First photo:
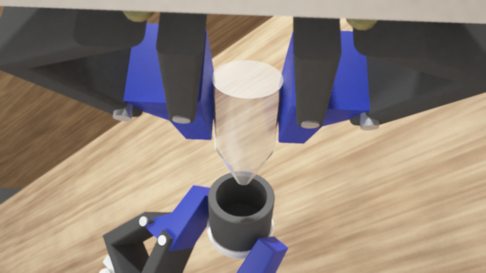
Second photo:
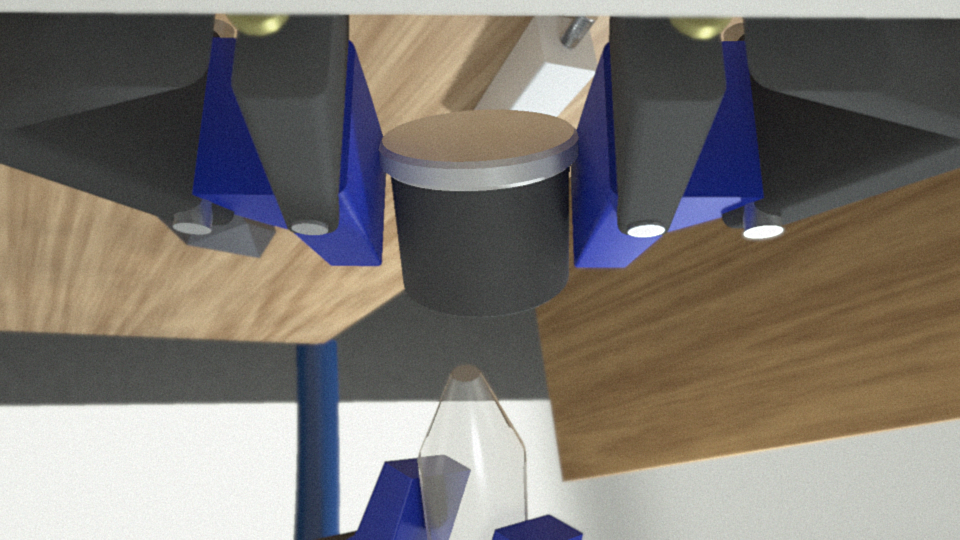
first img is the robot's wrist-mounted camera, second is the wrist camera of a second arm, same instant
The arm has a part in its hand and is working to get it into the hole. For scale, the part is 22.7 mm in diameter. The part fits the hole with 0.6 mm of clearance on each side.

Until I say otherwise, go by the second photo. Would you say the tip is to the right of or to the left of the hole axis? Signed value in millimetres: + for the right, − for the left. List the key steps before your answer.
Tip at (465, 373), hole at (485, 276)
Gap along the axis ≈ 18.5 mm
Pushed straight in, it lands at (459, 289)
Its miss has a component of 27.4 px to the left
Scale that way ≈ 5.41 px/mm
Offset = 27.4 / 5.41 = 5.1 mm
Answer: -5.1
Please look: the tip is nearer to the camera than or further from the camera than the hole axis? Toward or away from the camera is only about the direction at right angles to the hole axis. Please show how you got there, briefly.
The second photo: tip at (465, 373), hole at (485, 276)
The first photo: tip at (243, 179), hole at (241, 195)
Let g be the gap along the axis, d the offset away from the second photo's camera, and s the offset to the right in the second photo
s ≈ -5.1 mm
In the second photo it looks 18.6 mm out along the axis: 0.89 g - 0.46 d - 0.01 s = 18.6
In the first photo it looks 6.3 mm out along the axis: 0.63 g + 0.57 d + 0.53 s = 6.3
Solving: g = 18.5 mm, d = -4.6 mm
Answer: Nearer
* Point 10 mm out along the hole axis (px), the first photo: (241, 180)
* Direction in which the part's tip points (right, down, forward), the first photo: [-0.03, 0.75, 0.66]
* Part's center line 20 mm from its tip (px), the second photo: (471, 452)
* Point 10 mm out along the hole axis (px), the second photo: (488, 321)
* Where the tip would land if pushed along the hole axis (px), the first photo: (242, 207)
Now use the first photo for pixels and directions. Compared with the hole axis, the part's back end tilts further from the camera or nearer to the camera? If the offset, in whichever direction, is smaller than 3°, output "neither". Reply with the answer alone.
neither
